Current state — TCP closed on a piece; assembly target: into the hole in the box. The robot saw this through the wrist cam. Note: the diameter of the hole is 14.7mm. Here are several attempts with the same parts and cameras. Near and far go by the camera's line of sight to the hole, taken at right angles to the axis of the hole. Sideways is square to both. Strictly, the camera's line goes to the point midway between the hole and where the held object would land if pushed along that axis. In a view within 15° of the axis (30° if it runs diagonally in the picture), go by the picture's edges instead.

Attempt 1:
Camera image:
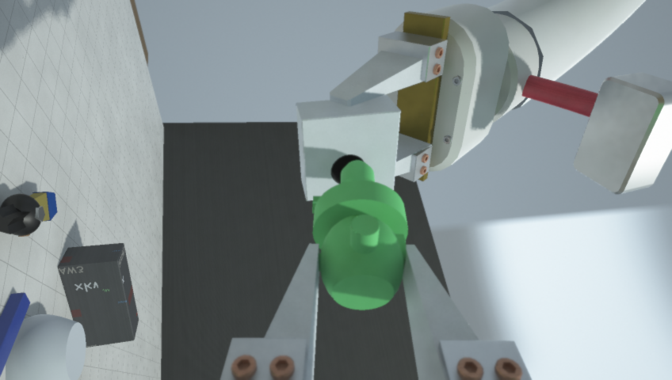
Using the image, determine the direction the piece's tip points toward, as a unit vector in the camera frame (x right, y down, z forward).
[0.01, -0.67, 0.74]

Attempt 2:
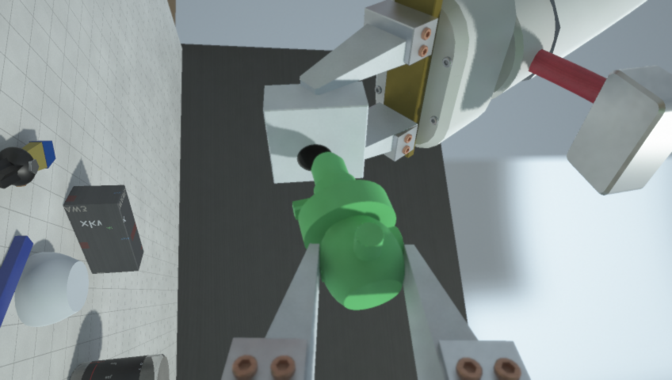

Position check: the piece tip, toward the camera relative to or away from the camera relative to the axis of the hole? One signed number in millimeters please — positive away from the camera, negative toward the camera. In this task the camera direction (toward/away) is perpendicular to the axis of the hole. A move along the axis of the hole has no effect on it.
-3.6

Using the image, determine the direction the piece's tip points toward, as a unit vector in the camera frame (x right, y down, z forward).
[-0.26, -0.75, 0.61]

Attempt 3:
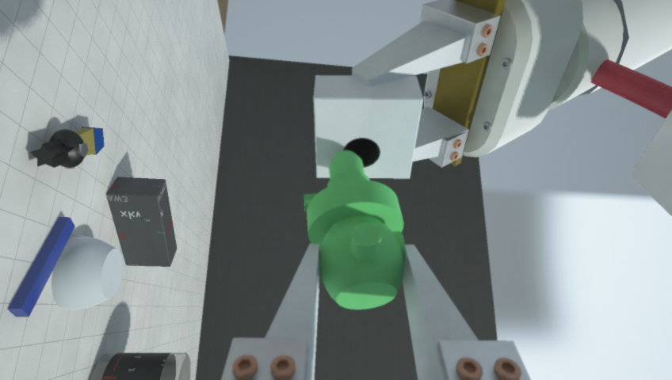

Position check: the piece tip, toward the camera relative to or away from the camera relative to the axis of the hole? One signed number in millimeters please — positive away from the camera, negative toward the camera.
2.1

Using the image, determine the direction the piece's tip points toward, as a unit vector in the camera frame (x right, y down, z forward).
[-0.10, -0.77, 0.63]

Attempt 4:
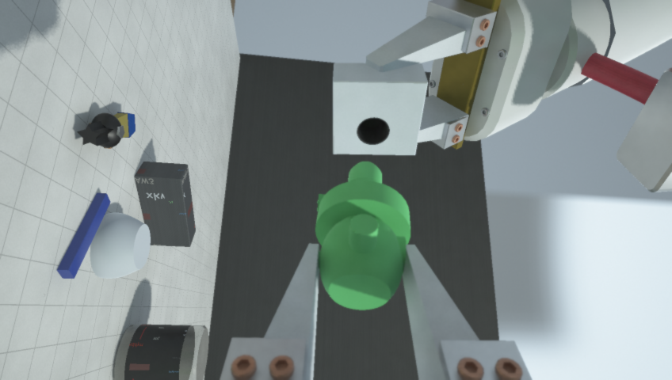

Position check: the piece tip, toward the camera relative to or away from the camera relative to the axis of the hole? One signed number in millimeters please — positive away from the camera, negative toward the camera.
2.7

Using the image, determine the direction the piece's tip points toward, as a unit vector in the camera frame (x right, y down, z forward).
[0.09, -0.66, 0.74]

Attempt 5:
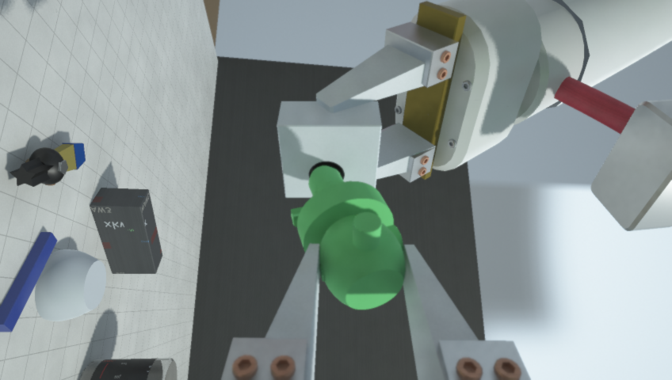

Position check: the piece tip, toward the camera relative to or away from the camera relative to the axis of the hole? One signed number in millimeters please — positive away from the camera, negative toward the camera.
-1.1

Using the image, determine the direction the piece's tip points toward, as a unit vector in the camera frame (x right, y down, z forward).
[-0.30, -0.62, 0.73]

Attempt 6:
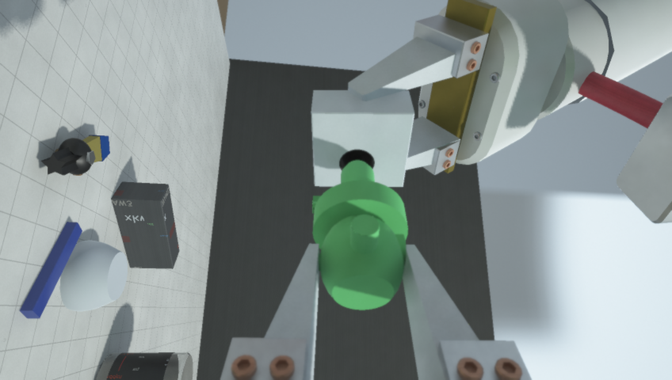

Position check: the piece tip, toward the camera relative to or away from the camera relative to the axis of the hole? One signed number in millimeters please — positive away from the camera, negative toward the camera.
0.0

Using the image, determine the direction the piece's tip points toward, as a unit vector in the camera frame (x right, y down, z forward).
[0.01, -0.67, 0.74]

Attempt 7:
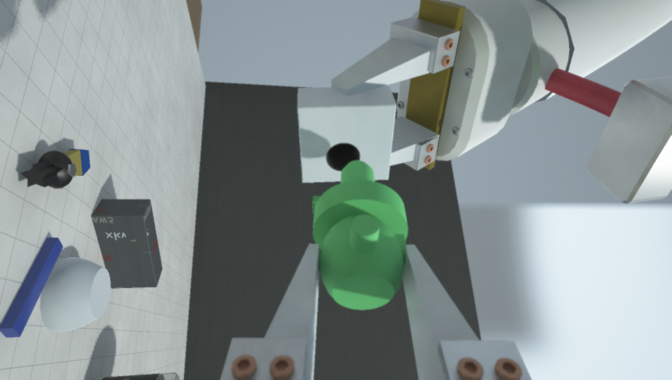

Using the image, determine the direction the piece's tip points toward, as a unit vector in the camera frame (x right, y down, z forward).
[0.01, -0.67, 0.74]

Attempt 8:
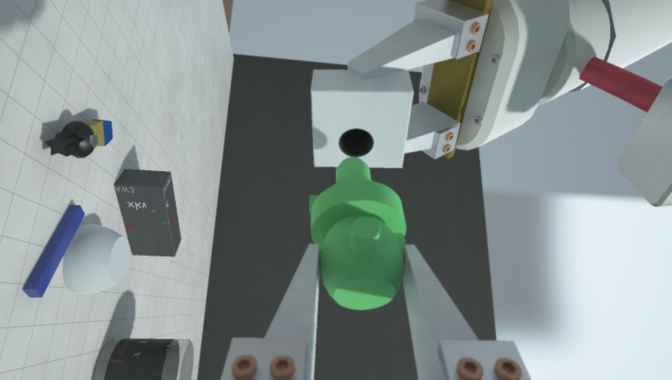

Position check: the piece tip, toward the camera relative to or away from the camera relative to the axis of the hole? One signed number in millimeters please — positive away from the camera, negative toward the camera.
3.9

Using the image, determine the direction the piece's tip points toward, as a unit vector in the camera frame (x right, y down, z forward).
[-0.03, -0.71, 0.71]
